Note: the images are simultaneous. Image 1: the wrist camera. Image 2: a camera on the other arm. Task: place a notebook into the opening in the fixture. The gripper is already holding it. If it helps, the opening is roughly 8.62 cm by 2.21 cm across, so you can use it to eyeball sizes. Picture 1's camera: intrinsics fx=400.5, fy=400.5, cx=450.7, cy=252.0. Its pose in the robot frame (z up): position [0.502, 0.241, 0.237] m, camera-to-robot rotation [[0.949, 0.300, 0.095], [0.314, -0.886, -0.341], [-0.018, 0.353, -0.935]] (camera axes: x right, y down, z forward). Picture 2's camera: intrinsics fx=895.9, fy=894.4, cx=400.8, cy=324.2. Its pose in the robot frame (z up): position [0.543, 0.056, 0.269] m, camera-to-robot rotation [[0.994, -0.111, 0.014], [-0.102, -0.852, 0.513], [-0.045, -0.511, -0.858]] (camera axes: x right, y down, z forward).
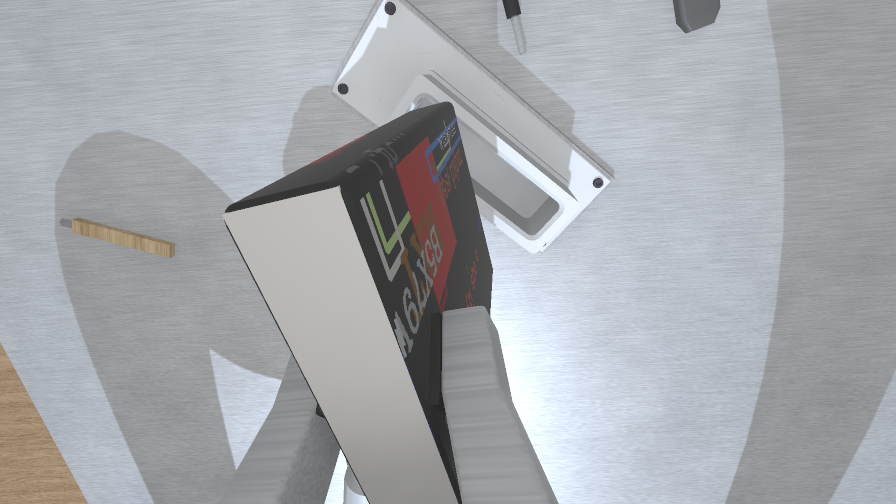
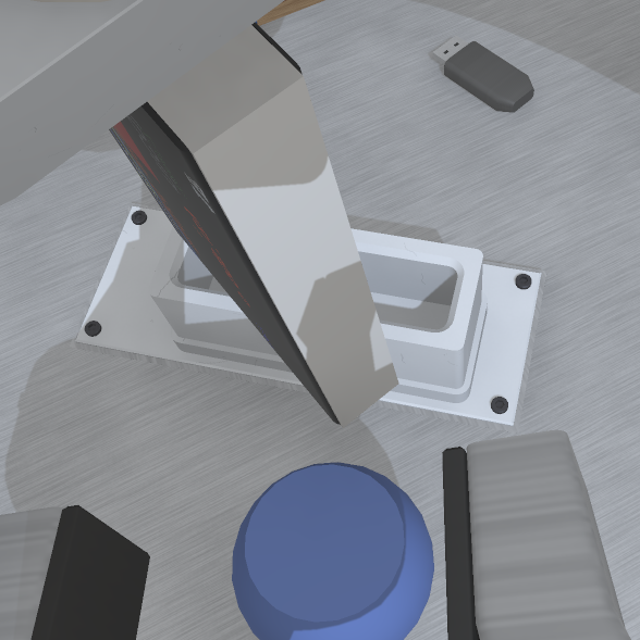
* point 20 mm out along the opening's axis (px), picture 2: (304, 238)
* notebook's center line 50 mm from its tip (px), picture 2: (233, 210)
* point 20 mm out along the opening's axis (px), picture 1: (481, 182)
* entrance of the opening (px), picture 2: (315, 272)
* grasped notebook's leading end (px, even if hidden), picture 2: (280, 299)

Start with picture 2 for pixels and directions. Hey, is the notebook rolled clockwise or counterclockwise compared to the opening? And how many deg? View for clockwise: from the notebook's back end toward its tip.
clockwise, 38°

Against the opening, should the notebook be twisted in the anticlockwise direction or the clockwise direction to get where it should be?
anticlockwise

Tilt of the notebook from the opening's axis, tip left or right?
right
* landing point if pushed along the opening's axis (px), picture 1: (454, 192)

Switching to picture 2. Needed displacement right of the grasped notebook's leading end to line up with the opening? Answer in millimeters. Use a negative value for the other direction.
12

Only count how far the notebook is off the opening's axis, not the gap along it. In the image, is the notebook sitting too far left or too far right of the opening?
Left
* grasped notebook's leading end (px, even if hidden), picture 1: (453, 198)

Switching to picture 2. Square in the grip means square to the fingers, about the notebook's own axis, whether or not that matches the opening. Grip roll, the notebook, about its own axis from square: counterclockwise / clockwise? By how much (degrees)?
clockwise, 1°
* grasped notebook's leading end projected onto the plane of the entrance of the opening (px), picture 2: (287, 316)
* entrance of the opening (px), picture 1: (481, 171)

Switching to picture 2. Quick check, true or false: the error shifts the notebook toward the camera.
True

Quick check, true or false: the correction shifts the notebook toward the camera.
False
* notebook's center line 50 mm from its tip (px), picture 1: (436, 241)

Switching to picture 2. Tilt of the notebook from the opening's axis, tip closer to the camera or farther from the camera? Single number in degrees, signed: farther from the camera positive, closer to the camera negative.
1
